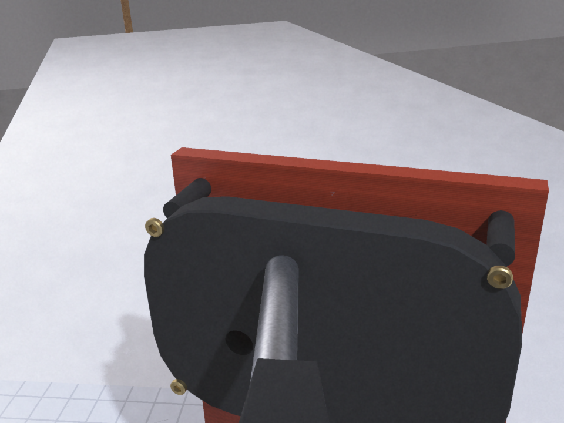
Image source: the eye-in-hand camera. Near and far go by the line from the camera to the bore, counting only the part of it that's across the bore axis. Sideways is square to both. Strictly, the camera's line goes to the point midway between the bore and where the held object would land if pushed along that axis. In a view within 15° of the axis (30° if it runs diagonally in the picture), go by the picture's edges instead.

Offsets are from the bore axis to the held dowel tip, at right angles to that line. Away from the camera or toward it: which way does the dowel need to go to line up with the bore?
away

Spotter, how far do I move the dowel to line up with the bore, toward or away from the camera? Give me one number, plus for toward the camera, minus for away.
-26.0 mm

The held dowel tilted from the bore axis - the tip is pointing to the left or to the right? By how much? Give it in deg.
Left, 13°

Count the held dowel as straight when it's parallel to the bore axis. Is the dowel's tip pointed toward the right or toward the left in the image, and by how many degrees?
Toward the left, 13°

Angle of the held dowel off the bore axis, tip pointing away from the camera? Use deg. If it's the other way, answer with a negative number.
12

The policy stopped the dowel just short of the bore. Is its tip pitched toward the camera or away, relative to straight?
Its tip is pitched away from the camera.
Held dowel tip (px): [282, 270]
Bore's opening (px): [239, 342]
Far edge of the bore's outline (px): [233, 351]
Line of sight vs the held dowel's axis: 28°
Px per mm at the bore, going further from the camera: 3.2
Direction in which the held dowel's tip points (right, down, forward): [0.04, -0.38, 0.93]
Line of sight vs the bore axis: 46°
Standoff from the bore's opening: 3.1 mm
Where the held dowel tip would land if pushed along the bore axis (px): [287, 262]
